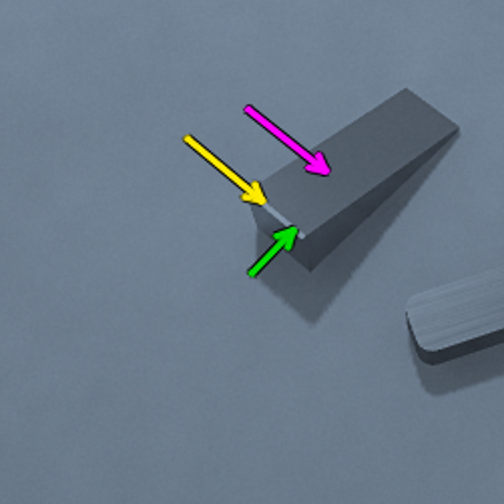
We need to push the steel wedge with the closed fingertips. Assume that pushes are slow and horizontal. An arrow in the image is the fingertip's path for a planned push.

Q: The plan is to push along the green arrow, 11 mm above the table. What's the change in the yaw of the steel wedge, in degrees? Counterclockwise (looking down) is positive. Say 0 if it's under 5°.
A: 0
